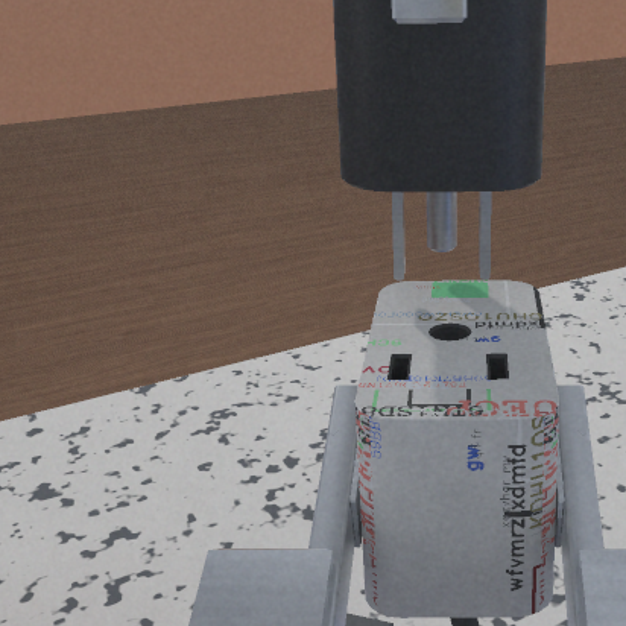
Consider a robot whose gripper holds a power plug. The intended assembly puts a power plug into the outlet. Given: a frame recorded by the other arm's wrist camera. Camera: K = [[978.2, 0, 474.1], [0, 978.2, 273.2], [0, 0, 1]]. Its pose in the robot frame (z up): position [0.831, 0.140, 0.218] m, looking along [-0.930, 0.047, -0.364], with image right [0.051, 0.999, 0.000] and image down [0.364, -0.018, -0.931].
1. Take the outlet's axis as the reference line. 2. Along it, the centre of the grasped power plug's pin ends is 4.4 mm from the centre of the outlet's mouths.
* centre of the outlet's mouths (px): [449, 349]
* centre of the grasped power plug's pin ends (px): [441, 261]
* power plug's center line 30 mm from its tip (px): [440, 66]
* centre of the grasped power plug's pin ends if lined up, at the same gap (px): [448, 319]
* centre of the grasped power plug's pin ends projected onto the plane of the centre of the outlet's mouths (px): [442, 287]
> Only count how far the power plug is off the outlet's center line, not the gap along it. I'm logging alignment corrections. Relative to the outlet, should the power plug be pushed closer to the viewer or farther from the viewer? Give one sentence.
It should be pushed closer to the viewer.
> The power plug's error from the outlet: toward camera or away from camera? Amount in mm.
Away from camera, 22.8 mm.
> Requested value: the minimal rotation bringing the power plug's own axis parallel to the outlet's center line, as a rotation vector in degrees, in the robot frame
[0, -1, 0]
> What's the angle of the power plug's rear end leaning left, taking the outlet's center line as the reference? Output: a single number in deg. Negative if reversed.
0
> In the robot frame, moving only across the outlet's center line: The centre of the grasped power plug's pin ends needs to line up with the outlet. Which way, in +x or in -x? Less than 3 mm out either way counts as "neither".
+x
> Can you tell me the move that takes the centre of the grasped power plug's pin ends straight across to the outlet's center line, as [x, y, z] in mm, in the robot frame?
[22.9, 0.5, 0.2]
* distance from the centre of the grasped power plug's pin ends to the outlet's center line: 22.9 mm
